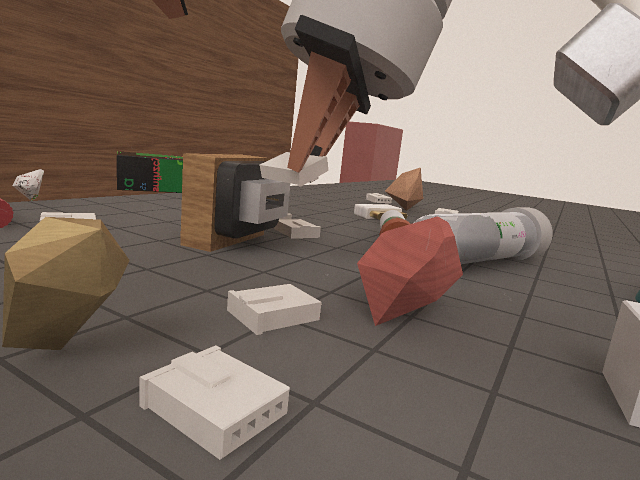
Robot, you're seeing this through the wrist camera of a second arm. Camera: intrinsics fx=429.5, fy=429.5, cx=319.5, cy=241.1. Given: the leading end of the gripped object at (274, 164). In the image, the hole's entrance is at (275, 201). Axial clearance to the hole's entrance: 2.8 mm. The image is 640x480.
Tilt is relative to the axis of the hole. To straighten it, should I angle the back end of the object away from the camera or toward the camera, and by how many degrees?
Away from the camera, 15 degrees
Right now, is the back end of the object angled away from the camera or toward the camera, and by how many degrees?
Toward the camera, 15 degrees
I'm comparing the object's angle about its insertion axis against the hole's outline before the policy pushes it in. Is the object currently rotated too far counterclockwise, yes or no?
Yes.
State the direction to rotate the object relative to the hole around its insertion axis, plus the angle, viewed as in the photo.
clockwise, 20°
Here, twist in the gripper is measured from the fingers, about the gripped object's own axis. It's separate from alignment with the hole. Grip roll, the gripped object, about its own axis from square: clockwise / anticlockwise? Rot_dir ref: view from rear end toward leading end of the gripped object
anticlockwise
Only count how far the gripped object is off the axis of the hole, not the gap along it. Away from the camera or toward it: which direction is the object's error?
Toward the camera.
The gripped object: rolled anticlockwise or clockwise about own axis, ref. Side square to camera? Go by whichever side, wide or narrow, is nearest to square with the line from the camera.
anticlockwise
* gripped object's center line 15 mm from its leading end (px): (297, 168)
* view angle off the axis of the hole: 63 deg
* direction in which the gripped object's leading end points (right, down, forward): [-0.79, -0.22, 0.57]
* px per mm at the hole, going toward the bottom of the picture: 1.9
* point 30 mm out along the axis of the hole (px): (327, 210)
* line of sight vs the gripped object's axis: 47 deg
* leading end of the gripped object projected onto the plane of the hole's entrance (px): (269, 163)
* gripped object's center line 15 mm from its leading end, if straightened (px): (301, 168)
